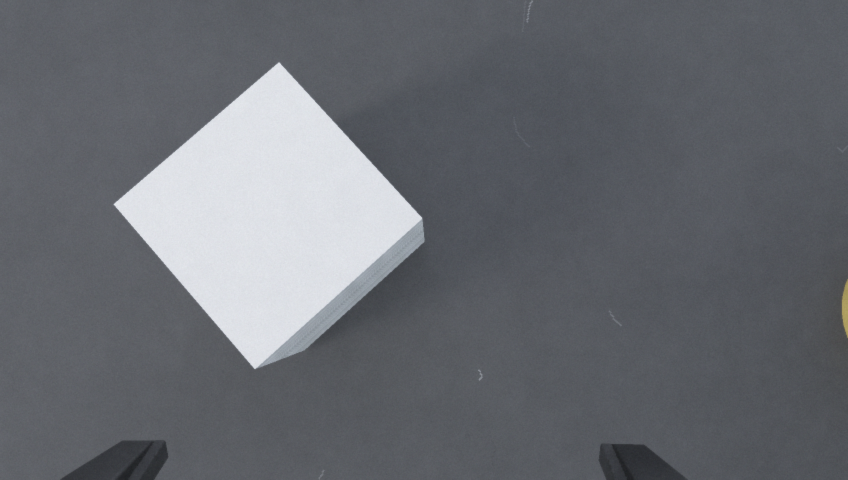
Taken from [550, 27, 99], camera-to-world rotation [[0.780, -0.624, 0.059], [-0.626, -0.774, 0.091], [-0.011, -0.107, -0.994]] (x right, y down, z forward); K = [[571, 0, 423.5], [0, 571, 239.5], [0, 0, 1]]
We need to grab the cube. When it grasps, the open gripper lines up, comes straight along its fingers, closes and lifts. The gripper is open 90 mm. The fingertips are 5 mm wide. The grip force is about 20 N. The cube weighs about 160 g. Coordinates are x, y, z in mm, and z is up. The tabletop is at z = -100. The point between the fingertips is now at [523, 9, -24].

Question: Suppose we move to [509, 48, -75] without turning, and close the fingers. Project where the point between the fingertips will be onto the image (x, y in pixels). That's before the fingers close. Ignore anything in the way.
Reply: [281, 330]

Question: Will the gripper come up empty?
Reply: Yes.

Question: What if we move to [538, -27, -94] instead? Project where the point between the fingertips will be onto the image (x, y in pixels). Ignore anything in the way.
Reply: [505, 454]

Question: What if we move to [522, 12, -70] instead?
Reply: [388, 404]

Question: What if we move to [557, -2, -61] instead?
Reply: [516, 367]
